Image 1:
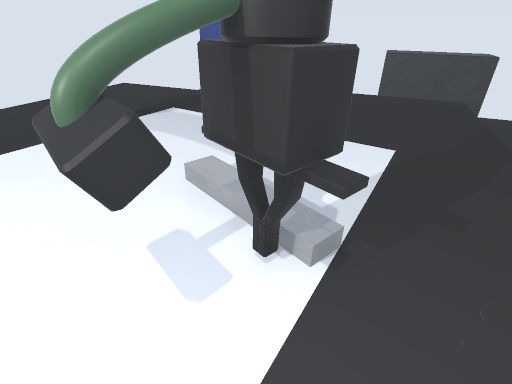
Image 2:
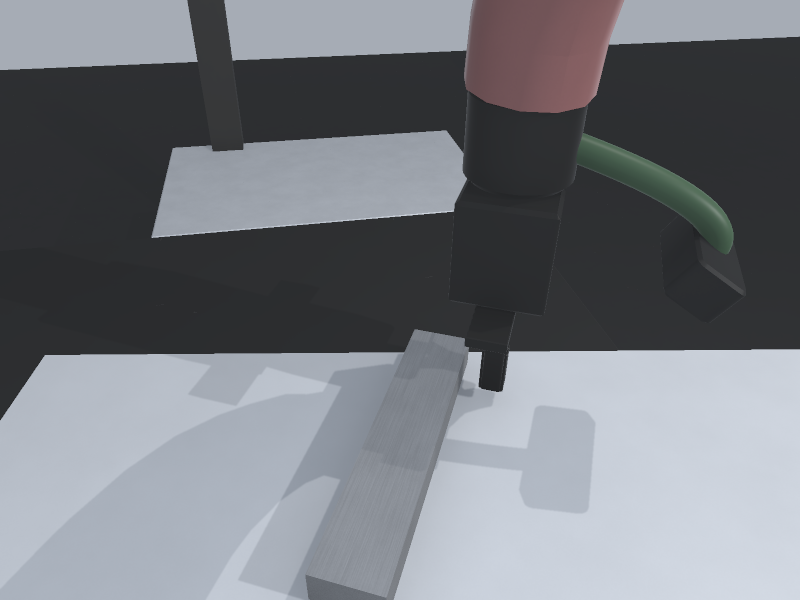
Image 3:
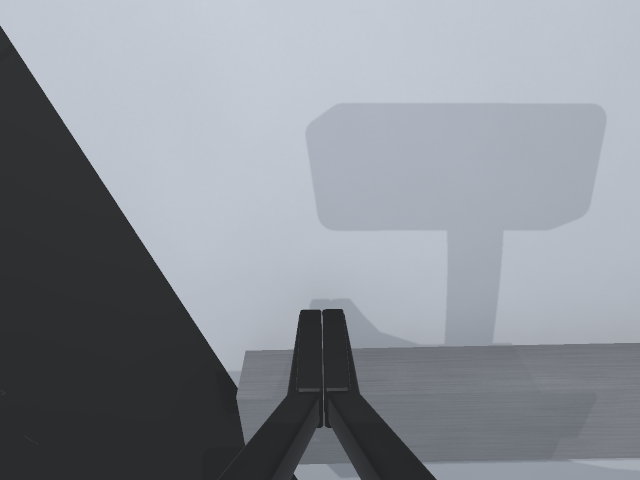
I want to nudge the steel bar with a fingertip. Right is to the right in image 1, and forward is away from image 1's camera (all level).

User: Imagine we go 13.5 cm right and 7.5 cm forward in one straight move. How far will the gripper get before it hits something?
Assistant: About 1.3 cm
